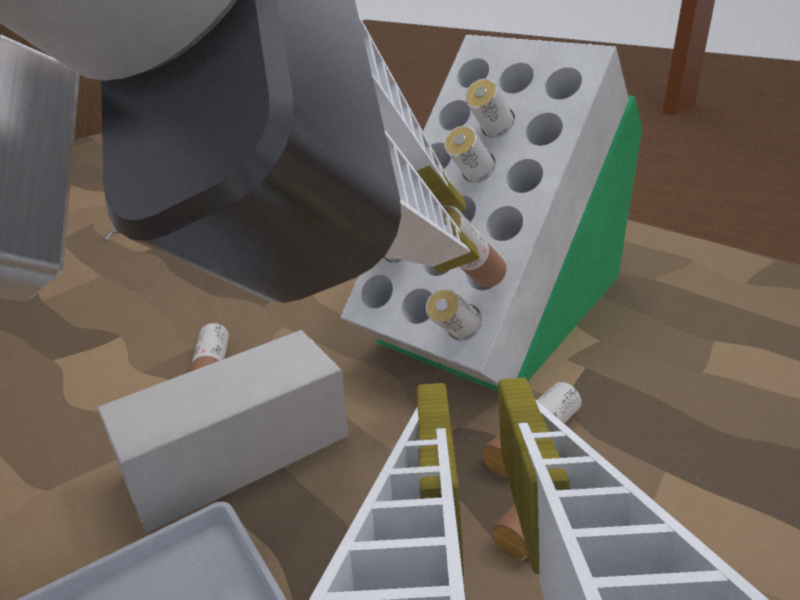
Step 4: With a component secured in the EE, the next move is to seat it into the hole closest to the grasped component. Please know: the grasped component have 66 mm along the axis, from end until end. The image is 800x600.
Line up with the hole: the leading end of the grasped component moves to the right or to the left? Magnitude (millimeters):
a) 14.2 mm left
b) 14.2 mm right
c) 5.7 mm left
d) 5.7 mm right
c
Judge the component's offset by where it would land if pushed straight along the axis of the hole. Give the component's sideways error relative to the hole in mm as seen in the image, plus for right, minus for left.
+5.7 mm
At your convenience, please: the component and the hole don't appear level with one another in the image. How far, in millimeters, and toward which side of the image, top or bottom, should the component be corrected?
Toward the top, 3.4 mm
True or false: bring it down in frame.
False
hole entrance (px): (484, 272)
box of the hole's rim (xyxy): [466, 254, 502, 290]
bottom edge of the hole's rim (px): (485, 290)
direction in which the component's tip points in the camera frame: [0.43, 0.27, 0.86]
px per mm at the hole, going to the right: 1.8
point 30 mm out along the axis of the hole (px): (464, 251)
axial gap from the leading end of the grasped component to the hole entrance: 8.5 mm
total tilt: 2.3°
